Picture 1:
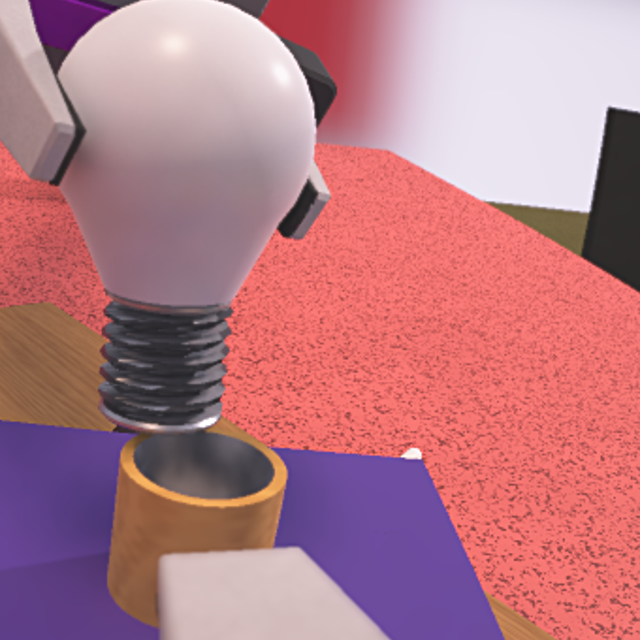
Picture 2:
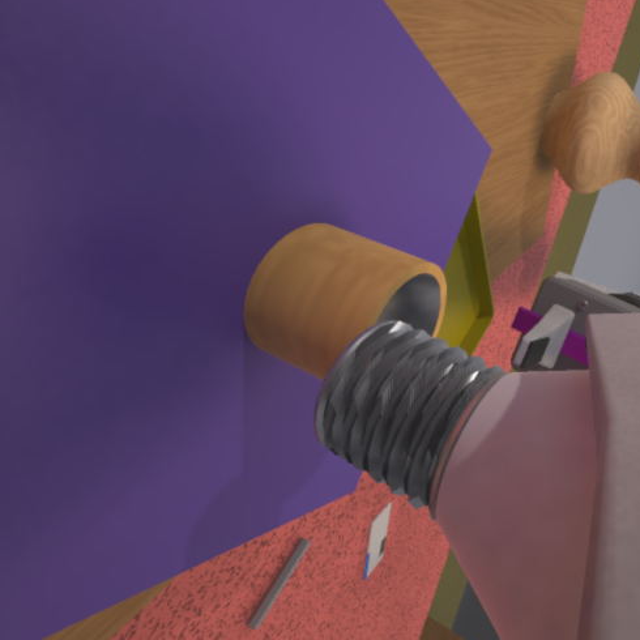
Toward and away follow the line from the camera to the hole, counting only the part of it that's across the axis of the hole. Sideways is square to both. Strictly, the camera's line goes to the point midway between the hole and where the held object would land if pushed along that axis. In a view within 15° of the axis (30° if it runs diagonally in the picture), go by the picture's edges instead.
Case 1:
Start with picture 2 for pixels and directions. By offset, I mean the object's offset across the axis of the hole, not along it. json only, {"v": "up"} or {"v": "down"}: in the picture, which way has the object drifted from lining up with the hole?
{"v": "down"}
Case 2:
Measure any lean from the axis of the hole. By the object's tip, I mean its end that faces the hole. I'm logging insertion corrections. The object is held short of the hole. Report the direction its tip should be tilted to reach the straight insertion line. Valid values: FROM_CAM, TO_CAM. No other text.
TO_CAM
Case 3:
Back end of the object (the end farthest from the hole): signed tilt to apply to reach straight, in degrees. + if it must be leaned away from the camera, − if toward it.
3.8°
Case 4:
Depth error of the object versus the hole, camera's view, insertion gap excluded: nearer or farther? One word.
nearer
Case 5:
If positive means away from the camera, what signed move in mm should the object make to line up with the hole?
+12 mm
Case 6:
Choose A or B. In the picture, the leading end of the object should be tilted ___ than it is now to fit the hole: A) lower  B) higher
A
